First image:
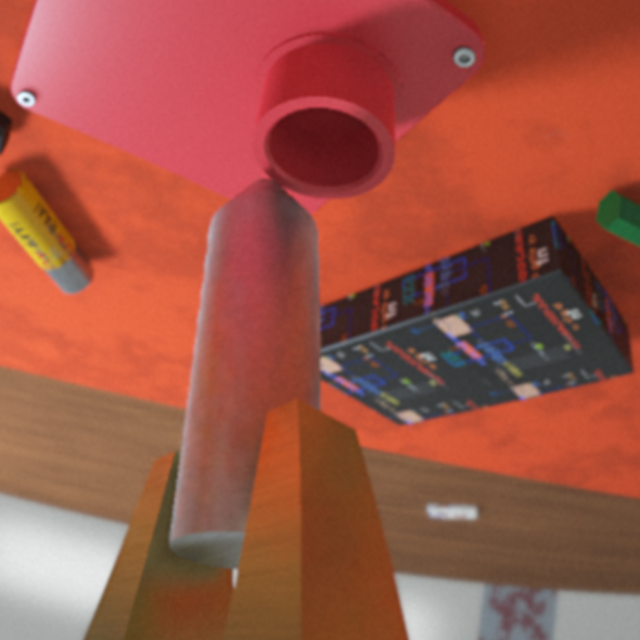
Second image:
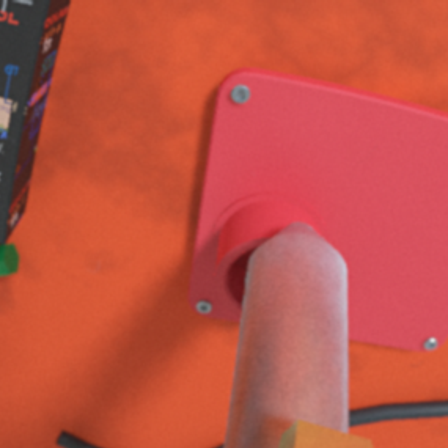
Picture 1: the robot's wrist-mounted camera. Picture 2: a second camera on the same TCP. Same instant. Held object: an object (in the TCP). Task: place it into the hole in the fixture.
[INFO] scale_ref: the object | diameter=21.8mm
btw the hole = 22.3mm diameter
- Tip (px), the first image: (265, 190)
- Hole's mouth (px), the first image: (323, 152)
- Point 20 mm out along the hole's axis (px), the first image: (314, 230)
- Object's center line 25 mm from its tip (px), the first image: (261, 279)
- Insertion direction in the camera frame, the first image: [0.22, -0.88, 0.43]
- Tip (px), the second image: (298, 233)
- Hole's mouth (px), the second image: (270, 283)
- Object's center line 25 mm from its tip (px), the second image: (294, 313)
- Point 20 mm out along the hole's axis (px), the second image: (270, 338)
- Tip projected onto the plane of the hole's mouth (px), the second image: (298, 231)
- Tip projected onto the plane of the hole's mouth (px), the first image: (265, 188)
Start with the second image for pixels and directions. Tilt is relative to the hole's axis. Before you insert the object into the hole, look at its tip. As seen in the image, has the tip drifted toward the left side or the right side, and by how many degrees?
The right side, 4 degrees
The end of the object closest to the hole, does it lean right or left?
It leans right.
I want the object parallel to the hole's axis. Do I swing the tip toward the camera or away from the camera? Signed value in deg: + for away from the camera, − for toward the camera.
8
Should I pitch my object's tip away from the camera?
Yes.
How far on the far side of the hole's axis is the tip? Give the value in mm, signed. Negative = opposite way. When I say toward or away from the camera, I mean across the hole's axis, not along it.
-15.6
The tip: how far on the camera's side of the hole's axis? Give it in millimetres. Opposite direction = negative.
15.6
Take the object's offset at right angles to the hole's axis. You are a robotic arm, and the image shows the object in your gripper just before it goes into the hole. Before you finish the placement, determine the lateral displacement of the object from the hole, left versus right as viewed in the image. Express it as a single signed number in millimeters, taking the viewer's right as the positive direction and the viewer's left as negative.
+7.4 mm
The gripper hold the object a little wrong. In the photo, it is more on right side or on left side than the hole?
Right side
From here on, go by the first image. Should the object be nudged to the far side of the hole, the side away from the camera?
No
